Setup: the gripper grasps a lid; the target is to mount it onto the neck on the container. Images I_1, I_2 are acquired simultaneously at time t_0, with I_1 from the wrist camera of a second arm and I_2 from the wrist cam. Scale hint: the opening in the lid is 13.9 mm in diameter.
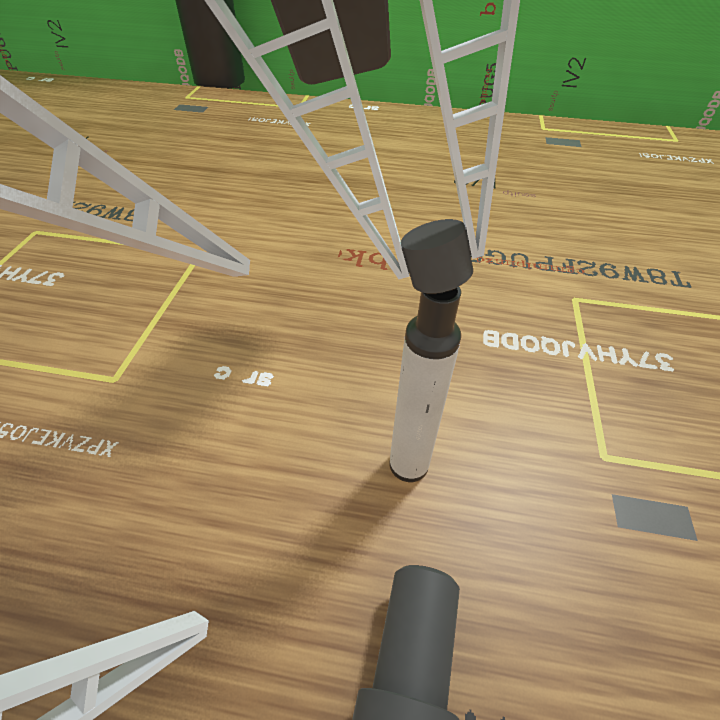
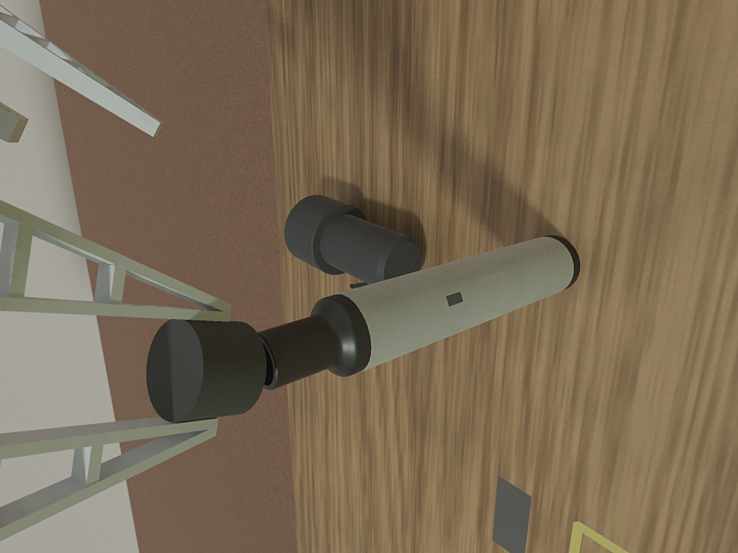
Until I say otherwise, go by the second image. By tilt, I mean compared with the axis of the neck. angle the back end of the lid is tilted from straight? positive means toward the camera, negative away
+18°
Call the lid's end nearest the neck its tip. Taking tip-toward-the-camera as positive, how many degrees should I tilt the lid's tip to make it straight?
18 degrees
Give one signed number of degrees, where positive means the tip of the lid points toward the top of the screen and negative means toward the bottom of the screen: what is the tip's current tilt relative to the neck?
-13
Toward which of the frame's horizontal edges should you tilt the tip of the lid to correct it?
Toward the top edge
